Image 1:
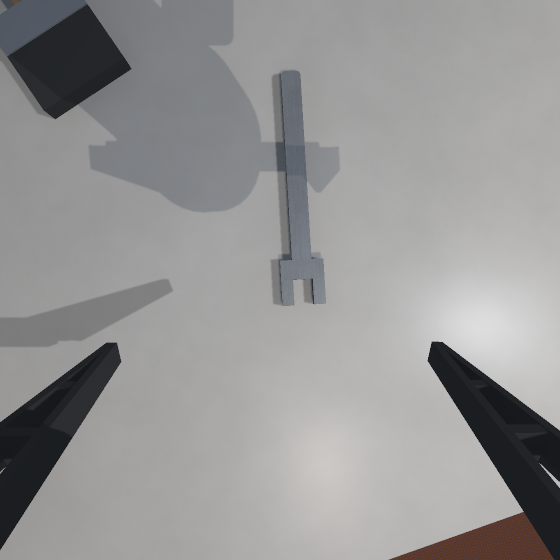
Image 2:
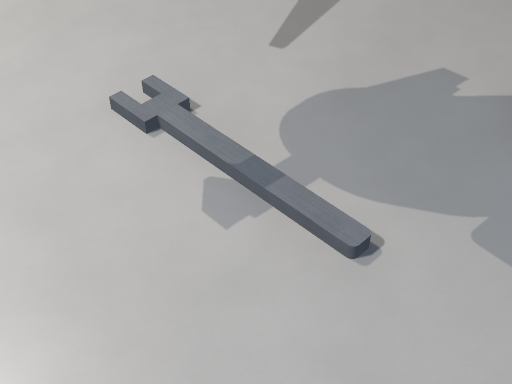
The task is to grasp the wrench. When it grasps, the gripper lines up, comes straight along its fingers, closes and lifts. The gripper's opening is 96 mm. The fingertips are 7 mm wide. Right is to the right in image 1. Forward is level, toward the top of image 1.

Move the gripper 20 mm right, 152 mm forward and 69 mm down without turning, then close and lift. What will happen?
The fingers miss it, and close on air.
